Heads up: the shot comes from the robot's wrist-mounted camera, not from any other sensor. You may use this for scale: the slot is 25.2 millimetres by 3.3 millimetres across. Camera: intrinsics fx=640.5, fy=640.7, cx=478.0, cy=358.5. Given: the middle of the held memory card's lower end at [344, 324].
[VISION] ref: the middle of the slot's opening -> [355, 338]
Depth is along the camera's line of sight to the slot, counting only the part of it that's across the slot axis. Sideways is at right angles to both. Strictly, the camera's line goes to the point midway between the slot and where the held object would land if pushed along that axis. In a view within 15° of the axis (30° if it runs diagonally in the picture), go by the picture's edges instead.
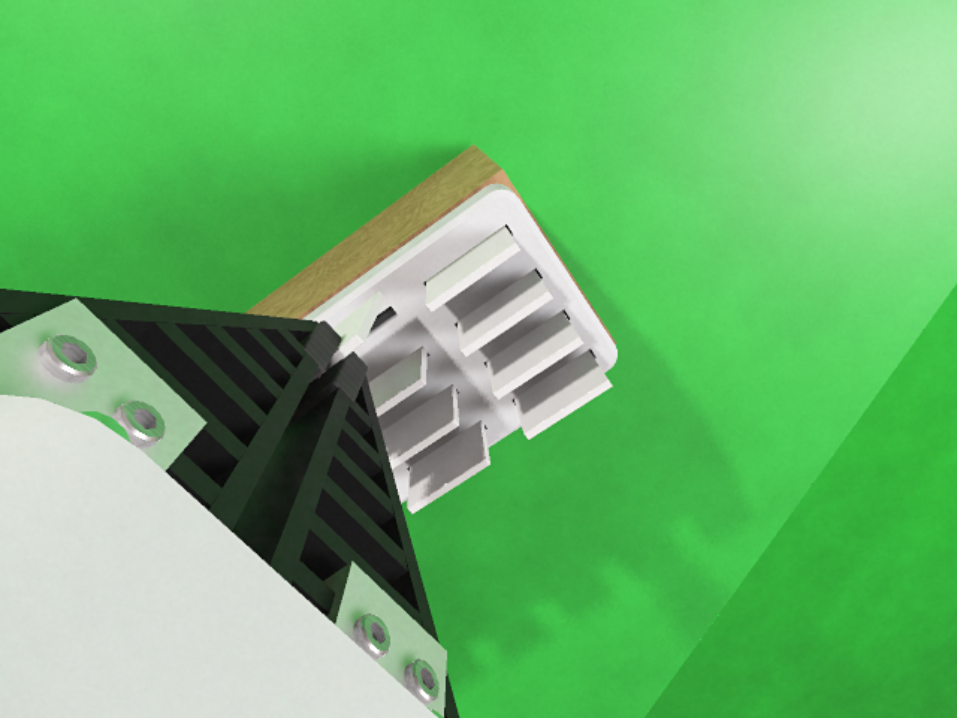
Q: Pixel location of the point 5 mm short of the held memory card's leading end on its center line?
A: [340, 331]
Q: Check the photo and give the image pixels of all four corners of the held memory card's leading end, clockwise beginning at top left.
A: [304, 350], [379, 290], [385, 297], [310, 357]
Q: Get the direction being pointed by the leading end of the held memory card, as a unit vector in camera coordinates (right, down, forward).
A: [-0.01, -0.36, 0.93]
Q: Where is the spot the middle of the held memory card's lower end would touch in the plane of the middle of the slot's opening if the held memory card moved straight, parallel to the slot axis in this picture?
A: [349, 312]
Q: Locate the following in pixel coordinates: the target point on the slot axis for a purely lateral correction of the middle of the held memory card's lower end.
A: [350, 352]
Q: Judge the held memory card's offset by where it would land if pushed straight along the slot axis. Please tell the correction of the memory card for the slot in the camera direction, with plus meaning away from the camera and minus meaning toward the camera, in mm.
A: +6.2 mm
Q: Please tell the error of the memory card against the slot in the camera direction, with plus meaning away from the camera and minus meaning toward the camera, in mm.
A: -6.2 mm
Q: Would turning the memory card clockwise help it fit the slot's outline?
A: Yes.
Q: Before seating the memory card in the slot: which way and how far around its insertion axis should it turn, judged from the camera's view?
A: clockwise 3°
